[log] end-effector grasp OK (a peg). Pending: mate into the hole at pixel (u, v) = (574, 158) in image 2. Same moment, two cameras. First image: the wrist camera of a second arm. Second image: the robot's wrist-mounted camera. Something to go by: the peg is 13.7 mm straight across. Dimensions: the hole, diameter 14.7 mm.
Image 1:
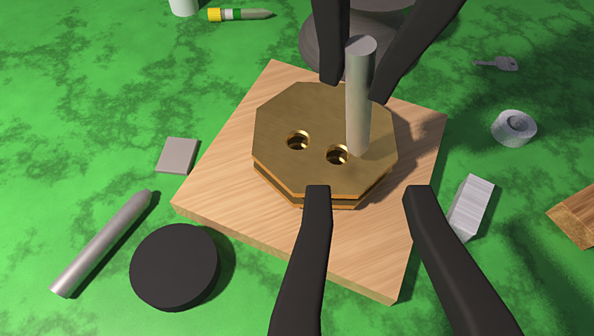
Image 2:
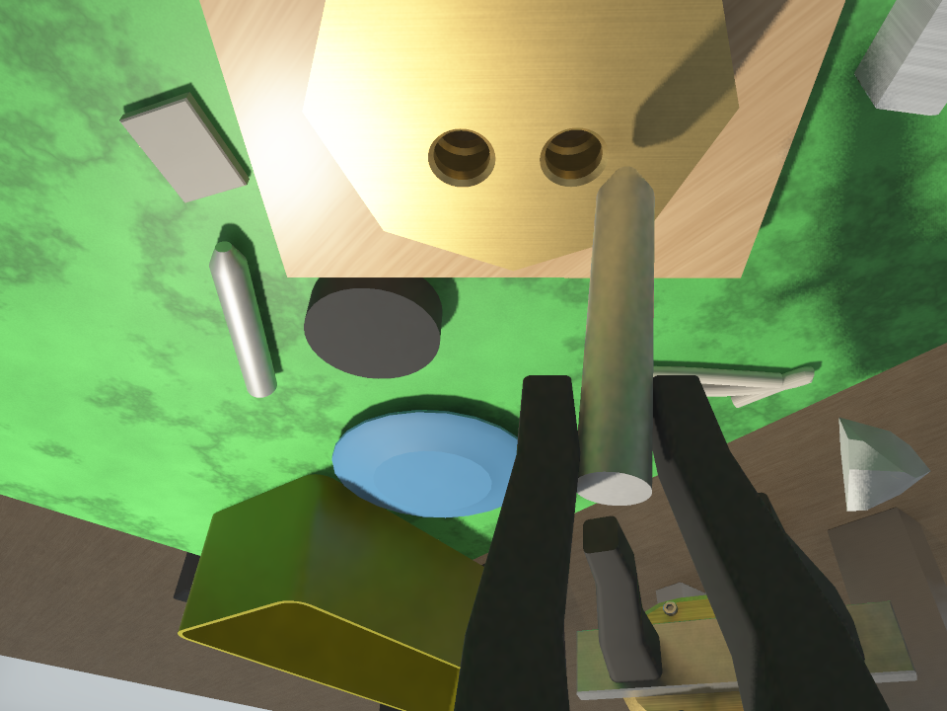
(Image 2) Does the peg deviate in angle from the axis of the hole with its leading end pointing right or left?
right

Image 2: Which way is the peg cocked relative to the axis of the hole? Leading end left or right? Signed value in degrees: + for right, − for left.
8

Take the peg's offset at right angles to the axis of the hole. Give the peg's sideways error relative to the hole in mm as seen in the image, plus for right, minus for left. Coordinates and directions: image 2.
+12.0 mm

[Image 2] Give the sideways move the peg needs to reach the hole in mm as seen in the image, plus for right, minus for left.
-12.0 mm

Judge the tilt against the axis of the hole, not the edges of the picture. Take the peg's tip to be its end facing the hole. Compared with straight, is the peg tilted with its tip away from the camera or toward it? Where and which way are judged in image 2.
It's tilted with its tip toward the camera.

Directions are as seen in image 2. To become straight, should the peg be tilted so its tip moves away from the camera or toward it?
It should be tilted so its tip moves away from the camera.
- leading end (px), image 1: [357, 153]
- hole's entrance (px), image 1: [337, 154]
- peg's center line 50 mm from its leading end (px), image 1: [358, 99]
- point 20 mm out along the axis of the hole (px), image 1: [341, 135]
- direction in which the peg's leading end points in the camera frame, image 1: [0.13, 0.50, 0.86]
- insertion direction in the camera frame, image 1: [-0.02, 0.52, 0.85]
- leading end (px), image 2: [626, 176]
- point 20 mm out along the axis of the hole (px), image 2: [579, 207]
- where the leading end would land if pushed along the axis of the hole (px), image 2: [622, 156]
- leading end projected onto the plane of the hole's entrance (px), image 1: [355, 160]

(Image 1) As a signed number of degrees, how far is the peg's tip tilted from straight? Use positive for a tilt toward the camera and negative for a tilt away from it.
-4°

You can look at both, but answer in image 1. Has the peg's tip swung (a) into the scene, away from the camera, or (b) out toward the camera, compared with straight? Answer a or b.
a
